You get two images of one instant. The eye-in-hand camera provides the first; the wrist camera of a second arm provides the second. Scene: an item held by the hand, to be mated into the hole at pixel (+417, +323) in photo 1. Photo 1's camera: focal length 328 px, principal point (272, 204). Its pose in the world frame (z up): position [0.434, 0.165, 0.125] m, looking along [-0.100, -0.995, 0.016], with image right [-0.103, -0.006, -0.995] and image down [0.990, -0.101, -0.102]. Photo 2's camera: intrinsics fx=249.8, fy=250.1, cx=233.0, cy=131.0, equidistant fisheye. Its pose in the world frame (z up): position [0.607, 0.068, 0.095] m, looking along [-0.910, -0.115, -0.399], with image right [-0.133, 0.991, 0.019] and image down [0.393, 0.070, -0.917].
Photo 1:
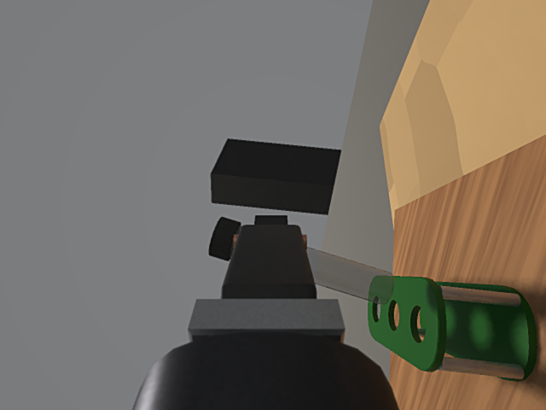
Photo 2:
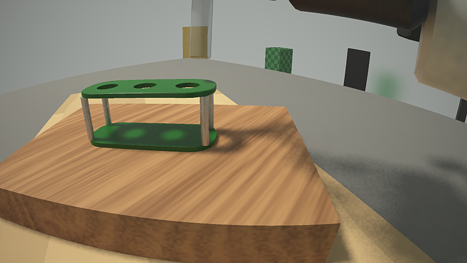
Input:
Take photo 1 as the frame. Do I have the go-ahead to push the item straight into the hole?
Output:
No. Tilt the item's tail end 11 deg toward the bottom of the picture, pivoting on its tip. Shift the item 12.8 mm toward the bottom of the picture and 6.7 mm away from the viewer. Then slide it straight in.
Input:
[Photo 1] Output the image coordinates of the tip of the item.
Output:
(387, 288)
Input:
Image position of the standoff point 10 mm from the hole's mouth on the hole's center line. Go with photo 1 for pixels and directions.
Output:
(394, 321)
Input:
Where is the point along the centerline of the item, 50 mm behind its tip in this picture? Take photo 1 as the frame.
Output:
(273, 253)
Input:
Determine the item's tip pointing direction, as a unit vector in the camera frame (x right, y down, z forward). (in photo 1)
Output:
[0.96, 0.29, -0.05]
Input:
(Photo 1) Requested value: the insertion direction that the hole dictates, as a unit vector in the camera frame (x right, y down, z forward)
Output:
[0.99, 0.10, -0.02]
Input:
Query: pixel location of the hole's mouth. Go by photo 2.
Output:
(187, 85)
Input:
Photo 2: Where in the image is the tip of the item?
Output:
(200, 58)
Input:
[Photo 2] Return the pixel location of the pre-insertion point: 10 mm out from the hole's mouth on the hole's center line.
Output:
(187, 69)
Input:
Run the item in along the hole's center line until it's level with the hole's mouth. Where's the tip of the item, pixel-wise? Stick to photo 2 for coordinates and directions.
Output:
(200, 80)
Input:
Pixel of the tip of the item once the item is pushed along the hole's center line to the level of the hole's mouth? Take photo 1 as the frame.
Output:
(424, 292)
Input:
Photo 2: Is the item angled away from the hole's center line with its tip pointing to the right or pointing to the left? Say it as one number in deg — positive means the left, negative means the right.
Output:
3
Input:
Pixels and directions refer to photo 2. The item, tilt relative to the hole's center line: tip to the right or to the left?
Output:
Left
